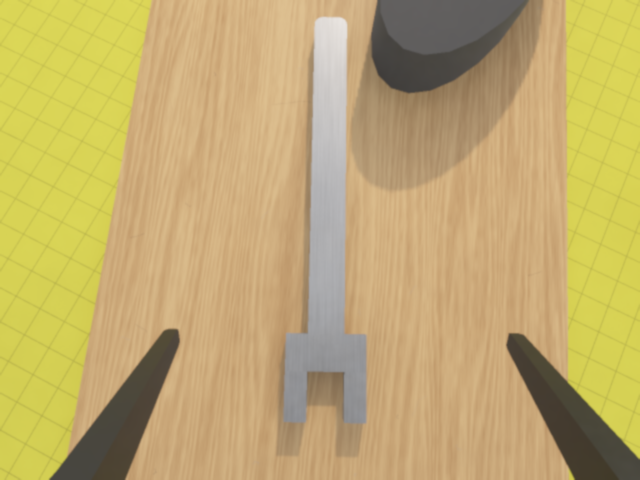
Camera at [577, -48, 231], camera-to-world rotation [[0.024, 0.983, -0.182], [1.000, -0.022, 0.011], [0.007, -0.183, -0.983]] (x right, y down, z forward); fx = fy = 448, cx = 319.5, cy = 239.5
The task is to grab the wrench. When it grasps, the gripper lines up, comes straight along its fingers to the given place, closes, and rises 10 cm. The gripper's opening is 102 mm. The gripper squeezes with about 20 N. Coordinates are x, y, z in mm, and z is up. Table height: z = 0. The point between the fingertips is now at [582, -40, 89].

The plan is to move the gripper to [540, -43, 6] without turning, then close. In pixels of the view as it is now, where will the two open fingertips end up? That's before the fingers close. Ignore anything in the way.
[225, 247] and [426, 250]

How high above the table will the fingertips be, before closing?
6 mm

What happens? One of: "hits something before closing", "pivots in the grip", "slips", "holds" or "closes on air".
holds

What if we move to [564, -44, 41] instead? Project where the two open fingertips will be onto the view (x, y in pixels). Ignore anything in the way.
[205, 289] and [447, 292]

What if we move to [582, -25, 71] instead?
[237, 332] and [529, 336]

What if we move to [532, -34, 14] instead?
[241, 228] and [447, 231]

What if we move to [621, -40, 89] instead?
[174, 470] and [520, 474]
